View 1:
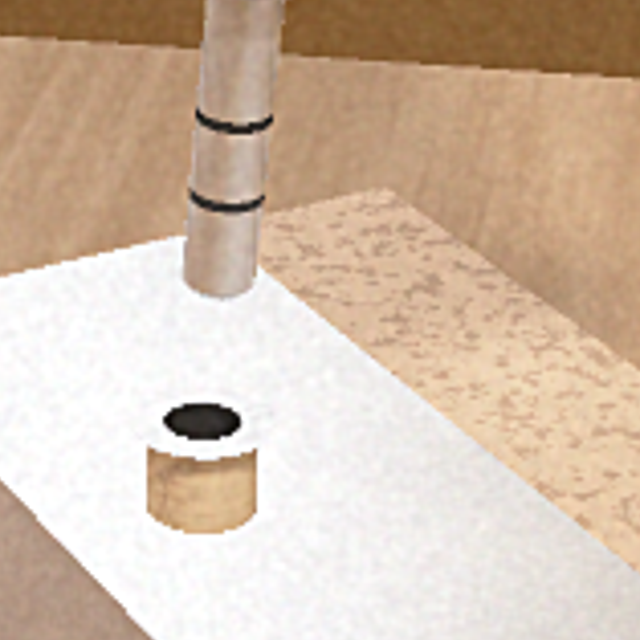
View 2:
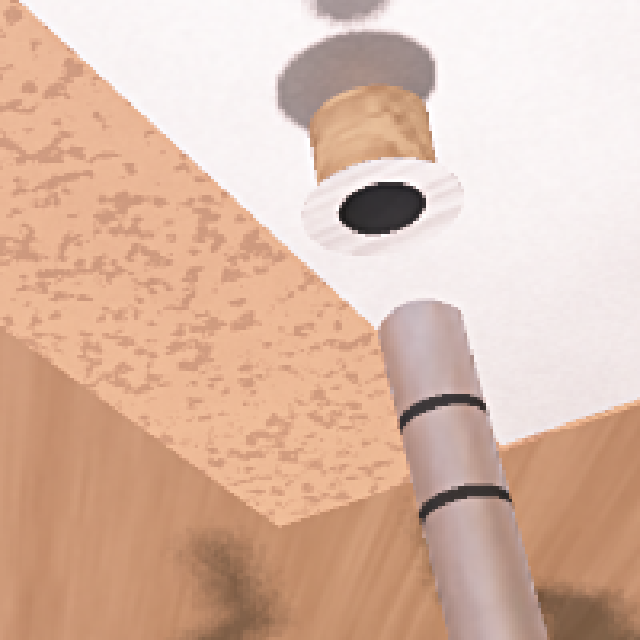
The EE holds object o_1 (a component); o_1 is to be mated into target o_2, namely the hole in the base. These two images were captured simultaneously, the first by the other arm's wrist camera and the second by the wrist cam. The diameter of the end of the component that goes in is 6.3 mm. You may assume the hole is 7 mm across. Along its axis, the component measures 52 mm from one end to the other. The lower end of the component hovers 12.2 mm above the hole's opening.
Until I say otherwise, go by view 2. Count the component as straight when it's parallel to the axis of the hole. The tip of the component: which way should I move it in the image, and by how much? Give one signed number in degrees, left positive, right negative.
-4°

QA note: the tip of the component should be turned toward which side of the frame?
Right

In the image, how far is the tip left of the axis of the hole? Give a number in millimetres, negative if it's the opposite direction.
-1.3

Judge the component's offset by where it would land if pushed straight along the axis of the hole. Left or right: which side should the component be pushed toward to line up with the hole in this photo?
left
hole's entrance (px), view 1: (202, 421)
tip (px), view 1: (217, 288)
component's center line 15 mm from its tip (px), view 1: (232, 134)
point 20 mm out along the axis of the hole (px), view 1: (207, 220)
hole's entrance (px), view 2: (381, 208)
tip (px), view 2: (417, 315)
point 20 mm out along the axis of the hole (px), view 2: (416, 420)
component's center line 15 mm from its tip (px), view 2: (460, 488)
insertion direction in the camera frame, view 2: [0.00, -0.84, 0.54]
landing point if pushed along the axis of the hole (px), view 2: (395, 189)
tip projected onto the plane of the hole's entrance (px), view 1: (214, 409)

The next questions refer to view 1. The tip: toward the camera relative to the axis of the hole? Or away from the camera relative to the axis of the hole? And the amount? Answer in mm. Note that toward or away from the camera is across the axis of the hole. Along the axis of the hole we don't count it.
2.3 mm away

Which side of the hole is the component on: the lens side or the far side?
the far side
